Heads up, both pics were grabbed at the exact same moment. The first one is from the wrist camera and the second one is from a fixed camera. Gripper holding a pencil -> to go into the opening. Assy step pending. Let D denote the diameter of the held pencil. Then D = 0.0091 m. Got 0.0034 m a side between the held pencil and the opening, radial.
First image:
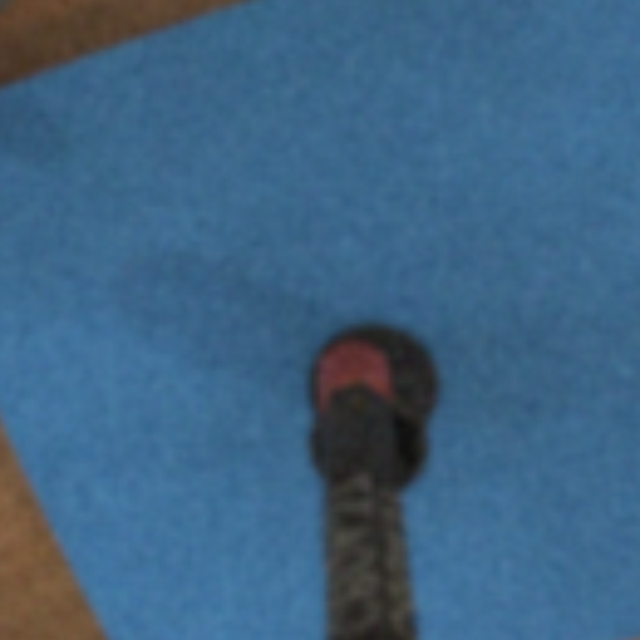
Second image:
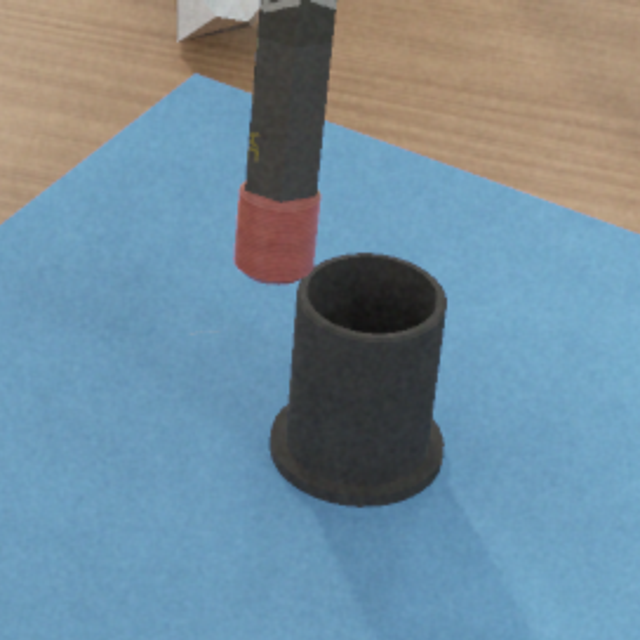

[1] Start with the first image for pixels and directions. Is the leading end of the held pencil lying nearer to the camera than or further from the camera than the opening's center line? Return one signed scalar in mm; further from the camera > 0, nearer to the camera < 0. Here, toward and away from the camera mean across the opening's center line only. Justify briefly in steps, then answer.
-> The first image: leading end at [353, 368], opening at [368, 449]
The second image: leading end at [272, 270], opening at [372, 294]
Let g be the gap along the axis, d the offset away from the first image's camera, and s the offset to the right in the first image
s ≈ -3.3 mm
In the first image it looks -10.6 mm out along the axis: 0.46 g + 0.89 d + 0.02 s = -10.6
In the second image it looks 1.6 mm out along the axis: 0.82 g + 0.38 d + 0.43 s = 1.6
Solving: g = 12.1 mm, d = -18.1 mm
Final answer: -18.1
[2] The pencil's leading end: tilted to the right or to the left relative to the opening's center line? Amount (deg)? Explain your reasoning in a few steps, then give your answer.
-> Leading end at [353, 368]
50 mm back along its center line: [369, 618]
If it were straight, that would be at [327, 574]
The difference has a component of 46.0 px to the right
At about 10.51 px/mm, that's 46.0 / 10.51 = 4.4 mm
Its tail end leans asin(4.4 / 50) = 5° that way, so its leading end points to the left
Final answer: left, 5°
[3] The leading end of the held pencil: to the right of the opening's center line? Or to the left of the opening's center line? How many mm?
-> left, 3.3 mm
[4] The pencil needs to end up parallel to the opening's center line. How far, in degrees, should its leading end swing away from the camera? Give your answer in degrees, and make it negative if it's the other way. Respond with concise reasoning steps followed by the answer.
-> If it were straight, the pencil would be seen about 23° from end-on
It's seen about 29° from end-on
Its tail end leans 29 - 23 = 6° further from the camera, so its leading end points nearer to the camera
Final answer: 6
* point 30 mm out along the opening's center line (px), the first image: [360, 556]
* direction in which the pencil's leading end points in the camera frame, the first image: [-0.06, -0.39, 0.92]
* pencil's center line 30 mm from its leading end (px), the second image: [296, 16]
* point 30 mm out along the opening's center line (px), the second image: [394, 75]
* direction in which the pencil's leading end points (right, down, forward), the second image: [-0.08, 0.82, 0.57]
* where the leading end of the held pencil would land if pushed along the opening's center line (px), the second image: [267, 356]
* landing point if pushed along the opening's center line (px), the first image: [357, 336]
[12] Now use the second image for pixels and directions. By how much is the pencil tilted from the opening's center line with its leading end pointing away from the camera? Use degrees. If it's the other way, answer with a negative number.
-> -8
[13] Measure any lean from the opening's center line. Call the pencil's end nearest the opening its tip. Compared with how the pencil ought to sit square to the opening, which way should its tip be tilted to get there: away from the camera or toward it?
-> Away from the camera
